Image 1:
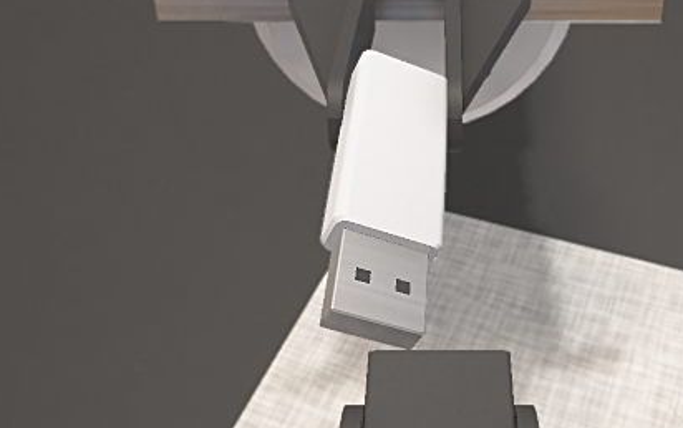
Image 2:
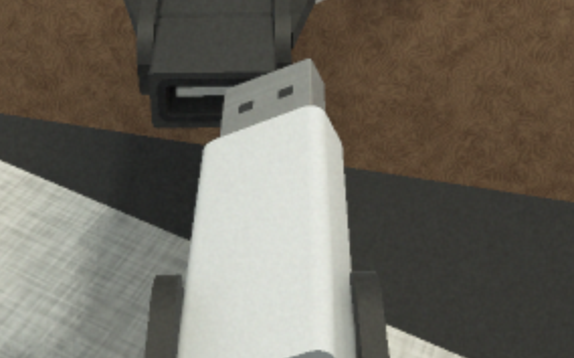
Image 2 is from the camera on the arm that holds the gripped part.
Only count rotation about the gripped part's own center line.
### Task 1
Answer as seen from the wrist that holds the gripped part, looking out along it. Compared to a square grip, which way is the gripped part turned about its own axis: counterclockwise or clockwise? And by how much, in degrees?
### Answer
25° counterclockwise
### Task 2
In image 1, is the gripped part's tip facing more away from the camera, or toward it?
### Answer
Toward
